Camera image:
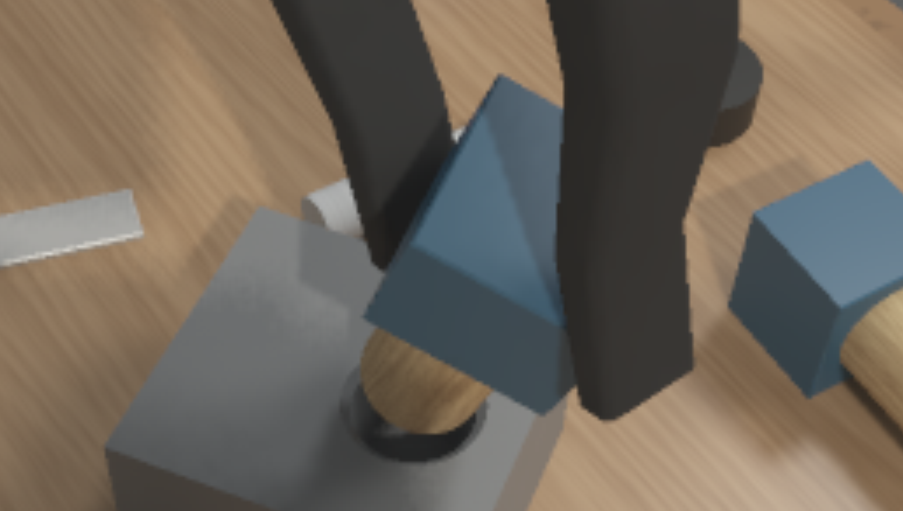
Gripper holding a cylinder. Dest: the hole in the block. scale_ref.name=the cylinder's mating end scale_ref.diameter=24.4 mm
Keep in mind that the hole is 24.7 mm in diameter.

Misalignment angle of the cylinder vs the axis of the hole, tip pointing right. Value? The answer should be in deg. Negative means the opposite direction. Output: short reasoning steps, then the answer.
Tip at (422, 372)
50 mm back along its center line: (501, 275)
If it were straight, that would be at (431, 196)
The difference has a component of 72.9 px right
At about 6.03 px/mm, that's 72.9 / 6.03 = 12.1 mm
Its top leans asin(12.1 / 50) = 14° that way, so its tip points left
Answer: -14
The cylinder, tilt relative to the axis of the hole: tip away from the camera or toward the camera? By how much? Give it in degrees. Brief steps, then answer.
Tip at (422, 372)
50 mm back along its center line: (501, 275)
If it were straight, that would be at (431, 196)
The difference has a component of 62.0 px toward the camera
At about 4.56 px/mm, that's 62.0 / 4.56 = 13.6 mm
Its top leans asin(13.6 / 50) = 16° that way, so its tip points away from the camera
Answer: 16° away
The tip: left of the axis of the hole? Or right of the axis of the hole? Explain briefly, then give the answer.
Tip at (422, 372), hole at (413, 403)
Gap along the axis ≈ 8.7 mm
Pushed straight in, it lands at (421, 399)
Its miss has a component of 7.3 px right
Scale that way ≈ 5.16 px/mm
Offset = 7.3 / 5.16 = 1.4 mm
Answer: Right
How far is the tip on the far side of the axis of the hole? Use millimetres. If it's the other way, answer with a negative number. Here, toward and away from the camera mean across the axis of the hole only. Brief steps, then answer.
Tip at (422, 372), hole at (413, 403)
Gap along the axis ≈ 8.7 mm
Pushed straight in, it lands at (421, 399)
Its miss has a component of 4.5 px away from the camera
Scale that way ≈ 4.21 px/mm
Offset = 4.5 / 4.21 = 1.1 mm
Answer: 1.1
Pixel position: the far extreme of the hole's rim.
(416, 352)
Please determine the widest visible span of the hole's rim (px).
127
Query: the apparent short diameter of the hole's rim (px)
103
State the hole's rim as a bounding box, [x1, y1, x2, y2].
[350, 352, 477, 456]
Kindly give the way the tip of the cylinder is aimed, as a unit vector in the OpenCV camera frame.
[-0.31, 0.35, 0.88]
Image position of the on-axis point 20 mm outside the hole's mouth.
(416, 341)
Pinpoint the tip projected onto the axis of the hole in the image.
(415, 377)
